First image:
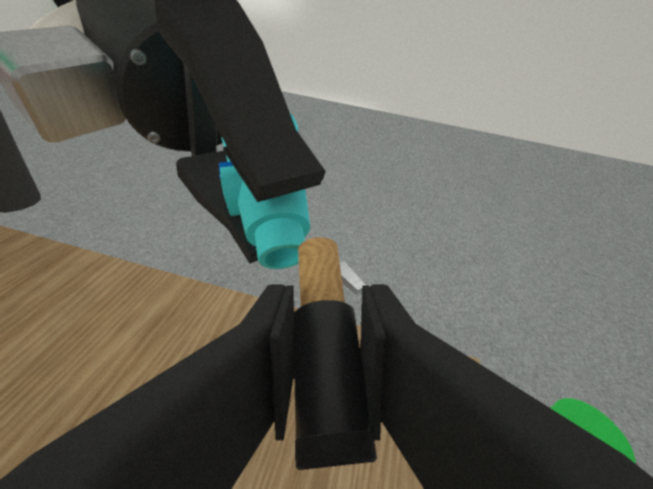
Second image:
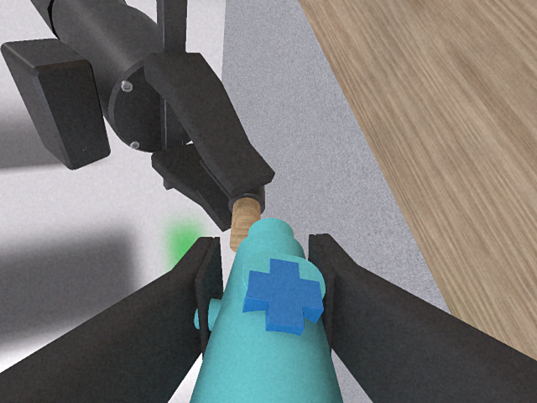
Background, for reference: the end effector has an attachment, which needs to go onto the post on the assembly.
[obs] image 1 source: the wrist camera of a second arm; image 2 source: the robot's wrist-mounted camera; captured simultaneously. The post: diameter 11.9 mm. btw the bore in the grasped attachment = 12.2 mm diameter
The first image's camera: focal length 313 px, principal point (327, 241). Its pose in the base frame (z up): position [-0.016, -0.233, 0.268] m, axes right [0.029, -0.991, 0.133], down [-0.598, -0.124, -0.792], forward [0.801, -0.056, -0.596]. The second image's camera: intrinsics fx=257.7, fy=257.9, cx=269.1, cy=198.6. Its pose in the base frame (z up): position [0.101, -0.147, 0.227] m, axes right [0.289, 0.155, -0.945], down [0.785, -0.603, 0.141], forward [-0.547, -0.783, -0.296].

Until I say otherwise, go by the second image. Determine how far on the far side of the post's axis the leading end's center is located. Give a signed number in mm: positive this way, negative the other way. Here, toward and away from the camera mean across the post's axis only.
-9.1
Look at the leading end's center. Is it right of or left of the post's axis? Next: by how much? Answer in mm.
9.3 mm right
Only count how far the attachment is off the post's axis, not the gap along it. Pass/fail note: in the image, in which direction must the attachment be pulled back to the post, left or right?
Left
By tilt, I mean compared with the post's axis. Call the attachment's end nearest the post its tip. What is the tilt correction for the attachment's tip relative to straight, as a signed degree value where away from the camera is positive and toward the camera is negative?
-9°
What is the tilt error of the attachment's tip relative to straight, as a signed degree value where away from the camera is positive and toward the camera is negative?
+9°
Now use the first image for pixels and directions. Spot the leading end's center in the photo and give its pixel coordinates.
(283, 257)
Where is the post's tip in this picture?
(318, 249)
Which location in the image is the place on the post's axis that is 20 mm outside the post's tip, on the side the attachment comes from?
(313, 200)
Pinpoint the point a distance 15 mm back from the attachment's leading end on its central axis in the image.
(276, 220)
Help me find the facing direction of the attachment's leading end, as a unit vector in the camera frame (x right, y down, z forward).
[0.23, 0.84, -0.49]
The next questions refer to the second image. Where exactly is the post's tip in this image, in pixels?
(245, 245)
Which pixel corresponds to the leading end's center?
(270, 235)
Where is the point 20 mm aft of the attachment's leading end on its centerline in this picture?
(269, 282)
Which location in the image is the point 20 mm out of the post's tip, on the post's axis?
(242, 296)
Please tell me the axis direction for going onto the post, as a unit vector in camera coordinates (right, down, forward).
[-0.03, -0.69, 0.72]
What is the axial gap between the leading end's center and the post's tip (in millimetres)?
2.3
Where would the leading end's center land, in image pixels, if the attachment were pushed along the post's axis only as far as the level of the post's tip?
(270, 230)
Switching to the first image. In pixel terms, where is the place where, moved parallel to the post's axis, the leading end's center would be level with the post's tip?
(283, 263)
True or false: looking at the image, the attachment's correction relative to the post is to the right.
True
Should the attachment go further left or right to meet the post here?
right
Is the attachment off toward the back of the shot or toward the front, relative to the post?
Toward the back
